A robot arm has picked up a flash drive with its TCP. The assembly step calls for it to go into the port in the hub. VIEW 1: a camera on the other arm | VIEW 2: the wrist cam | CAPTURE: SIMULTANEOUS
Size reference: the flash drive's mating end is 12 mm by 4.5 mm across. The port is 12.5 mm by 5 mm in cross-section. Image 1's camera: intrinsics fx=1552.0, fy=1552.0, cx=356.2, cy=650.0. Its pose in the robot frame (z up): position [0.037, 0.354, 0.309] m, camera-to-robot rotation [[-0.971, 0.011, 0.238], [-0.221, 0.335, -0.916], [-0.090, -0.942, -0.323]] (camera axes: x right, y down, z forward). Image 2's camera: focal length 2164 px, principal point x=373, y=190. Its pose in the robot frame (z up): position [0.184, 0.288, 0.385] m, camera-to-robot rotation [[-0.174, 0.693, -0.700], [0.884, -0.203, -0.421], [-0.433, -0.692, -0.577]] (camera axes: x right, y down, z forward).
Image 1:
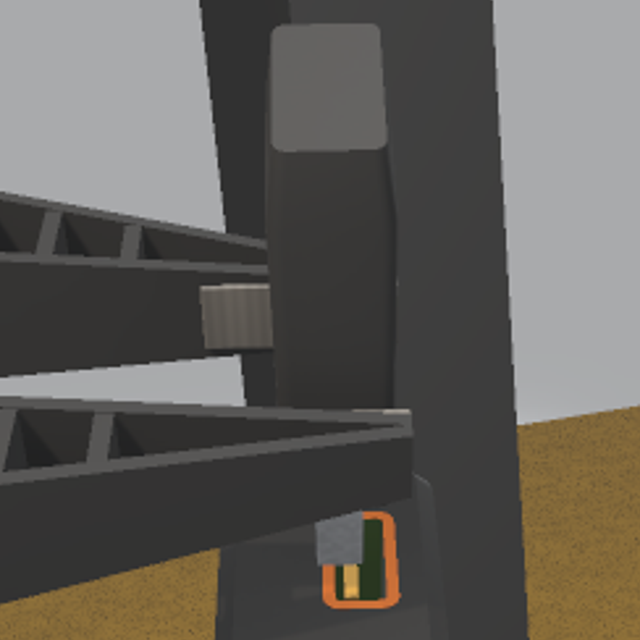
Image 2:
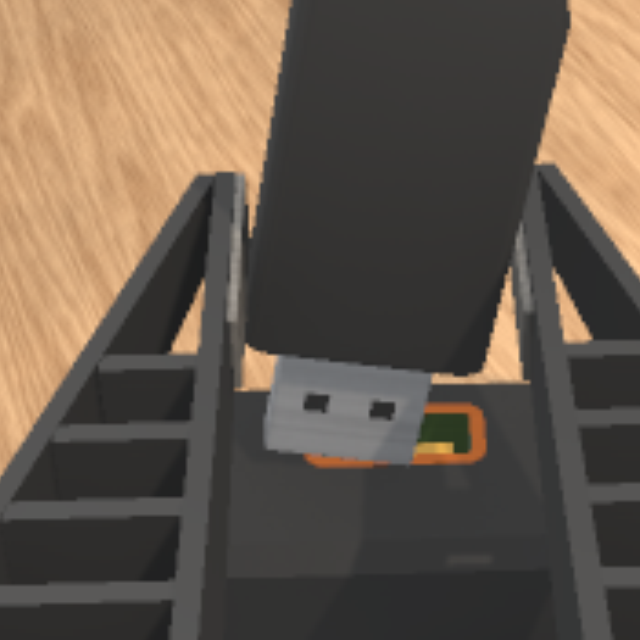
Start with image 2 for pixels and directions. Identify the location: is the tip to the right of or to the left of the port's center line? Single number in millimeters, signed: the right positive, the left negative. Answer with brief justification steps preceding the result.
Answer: Tip at x=338, y=441, port at x=394, y=435
Gap along the axis ≈ 1.2 mm
Pushed straight in, it lands at x=338, y=452
Its miss has a component of 56.9 px to the left
Scale that way ≈ 12.18 px/mm
Offset = 56.9 / 12.18 = 4.7 mm
So: -4.7

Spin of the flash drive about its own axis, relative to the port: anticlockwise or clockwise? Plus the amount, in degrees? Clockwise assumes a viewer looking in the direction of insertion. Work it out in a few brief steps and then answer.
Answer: Across its tip, its midline runs from x=265, y=432 to x=410, y=449
Matched to the port, that would run from x=265, y=432 to x=410, y=449
So it's rolled about 0°
So: 0°

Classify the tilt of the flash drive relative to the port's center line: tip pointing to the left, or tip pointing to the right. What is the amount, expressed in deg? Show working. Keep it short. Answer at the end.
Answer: Tip at x=338, y=441
30 mm back along its center line: x=401, y=138
If it were straight, that would be at x=323, y=133
The difference has a component of 77.3 px to the right
At about 13.6 px/mm, that's 77.3 / 13.6 = 5.7 mm
Its back end leans asin(5.7 / 30) = 11° that way, so its tip points to the left
So: left, 11°
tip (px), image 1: x=338, y=520
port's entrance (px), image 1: x=359, y=558
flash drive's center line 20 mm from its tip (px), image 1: x=334, y=374
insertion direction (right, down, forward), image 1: [0.01, 0.73, 0.68]
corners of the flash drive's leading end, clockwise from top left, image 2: x=265, y=414, x=409, y=431, x=411, y=468, x=264, y=451
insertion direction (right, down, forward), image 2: [0.03, 0.82, 0.57]
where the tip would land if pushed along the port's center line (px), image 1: x=338, y=529

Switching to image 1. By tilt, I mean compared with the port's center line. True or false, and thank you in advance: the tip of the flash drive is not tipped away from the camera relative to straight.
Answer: False

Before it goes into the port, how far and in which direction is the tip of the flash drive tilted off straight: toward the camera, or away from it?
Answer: 11° away from the camera
